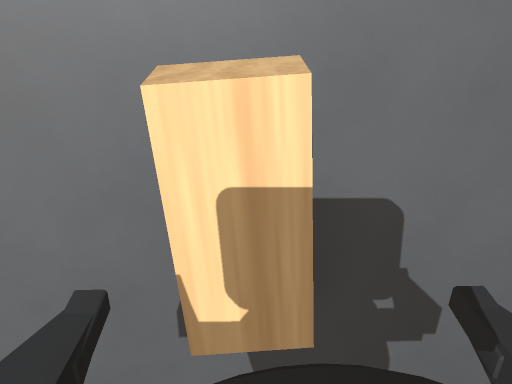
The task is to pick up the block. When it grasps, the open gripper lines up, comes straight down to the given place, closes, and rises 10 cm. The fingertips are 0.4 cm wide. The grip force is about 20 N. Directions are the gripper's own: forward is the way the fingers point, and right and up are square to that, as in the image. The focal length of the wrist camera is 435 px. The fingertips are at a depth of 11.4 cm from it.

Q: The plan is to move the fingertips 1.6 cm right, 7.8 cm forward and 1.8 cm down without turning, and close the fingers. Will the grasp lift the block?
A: No.

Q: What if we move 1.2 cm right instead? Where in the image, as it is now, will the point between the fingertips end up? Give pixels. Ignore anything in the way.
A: [326, 296]

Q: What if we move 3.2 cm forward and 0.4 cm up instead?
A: [274, 221]
